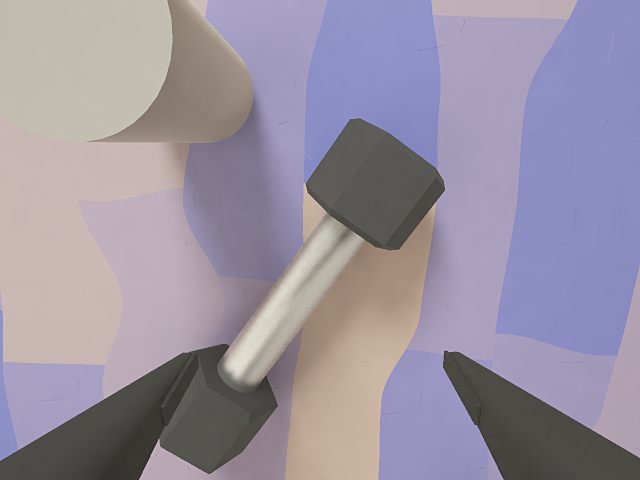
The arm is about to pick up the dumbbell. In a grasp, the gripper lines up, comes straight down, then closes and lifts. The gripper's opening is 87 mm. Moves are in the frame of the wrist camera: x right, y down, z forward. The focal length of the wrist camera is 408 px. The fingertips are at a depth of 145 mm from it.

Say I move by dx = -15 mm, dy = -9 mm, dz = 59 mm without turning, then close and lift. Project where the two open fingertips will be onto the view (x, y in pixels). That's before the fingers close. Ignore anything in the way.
(203, 306) and (377, 305)

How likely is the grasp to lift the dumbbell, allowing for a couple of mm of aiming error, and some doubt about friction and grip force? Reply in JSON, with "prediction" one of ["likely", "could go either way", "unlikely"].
{"prediction": "unlikely"}

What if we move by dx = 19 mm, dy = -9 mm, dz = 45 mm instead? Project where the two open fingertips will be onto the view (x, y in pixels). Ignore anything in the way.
(268, 312) and (455, 312)

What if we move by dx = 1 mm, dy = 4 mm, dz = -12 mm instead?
(189, 383) and (456, 382)

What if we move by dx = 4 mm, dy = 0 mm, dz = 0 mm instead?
(209, 359) and (453, 358)

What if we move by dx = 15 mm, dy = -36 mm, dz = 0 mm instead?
(241, 257) and (485, 256)
